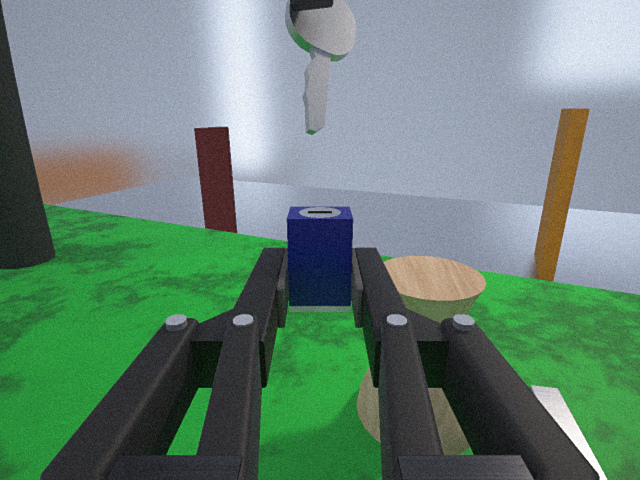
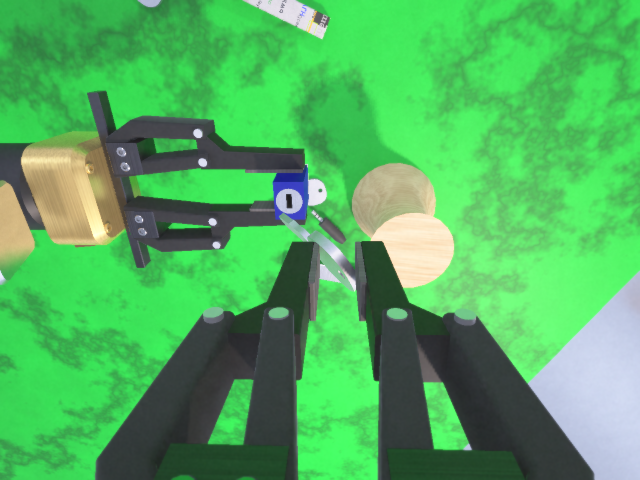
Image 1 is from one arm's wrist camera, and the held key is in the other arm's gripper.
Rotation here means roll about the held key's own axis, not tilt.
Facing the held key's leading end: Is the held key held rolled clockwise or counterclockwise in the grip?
Clockwise
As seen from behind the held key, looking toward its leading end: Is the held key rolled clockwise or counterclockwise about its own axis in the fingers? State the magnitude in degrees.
Counterclockwise, 24.6°
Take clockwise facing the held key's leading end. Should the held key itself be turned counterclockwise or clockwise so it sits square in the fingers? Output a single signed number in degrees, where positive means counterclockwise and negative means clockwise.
24.6
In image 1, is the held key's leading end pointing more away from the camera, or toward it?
Toward
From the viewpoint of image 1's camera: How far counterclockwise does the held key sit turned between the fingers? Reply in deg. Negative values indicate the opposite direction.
-24.6
